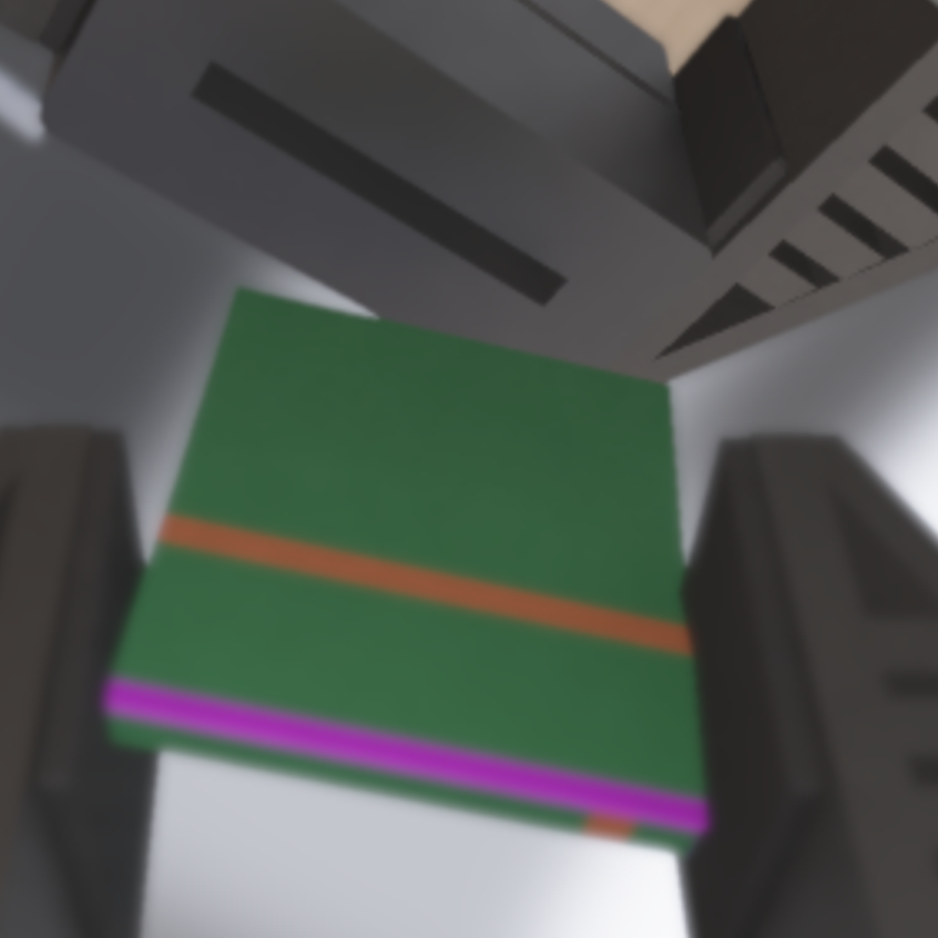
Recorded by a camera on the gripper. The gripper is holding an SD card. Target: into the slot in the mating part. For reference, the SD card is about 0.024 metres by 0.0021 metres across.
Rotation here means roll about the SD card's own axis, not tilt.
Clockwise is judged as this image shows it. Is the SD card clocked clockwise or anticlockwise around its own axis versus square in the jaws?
clockwise
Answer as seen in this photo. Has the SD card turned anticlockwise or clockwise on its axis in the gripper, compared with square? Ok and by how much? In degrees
clockwise, 10 deg
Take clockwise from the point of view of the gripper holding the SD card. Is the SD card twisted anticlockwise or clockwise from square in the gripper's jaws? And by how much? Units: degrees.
clockwise, 10 deg
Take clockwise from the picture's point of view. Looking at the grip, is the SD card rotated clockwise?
yes
